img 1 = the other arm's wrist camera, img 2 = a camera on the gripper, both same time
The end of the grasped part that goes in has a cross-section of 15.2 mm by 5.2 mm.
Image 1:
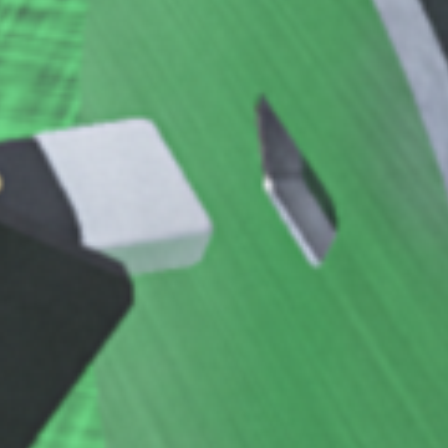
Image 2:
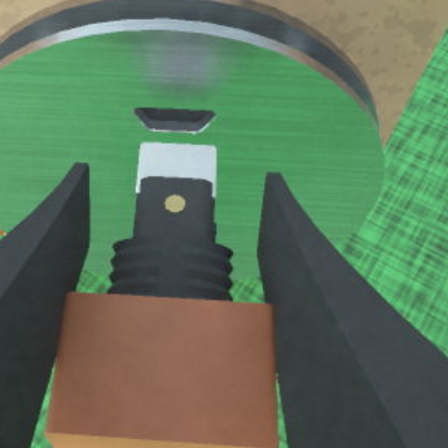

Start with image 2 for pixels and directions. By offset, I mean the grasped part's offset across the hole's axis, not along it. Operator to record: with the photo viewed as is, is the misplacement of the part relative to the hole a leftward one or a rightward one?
Rightward
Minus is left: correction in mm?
-1 mm
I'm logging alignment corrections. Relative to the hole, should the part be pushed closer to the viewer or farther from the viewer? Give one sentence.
It should be pushed farther from the viewer.
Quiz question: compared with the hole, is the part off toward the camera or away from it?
Toward it
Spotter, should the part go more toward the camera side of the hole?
No
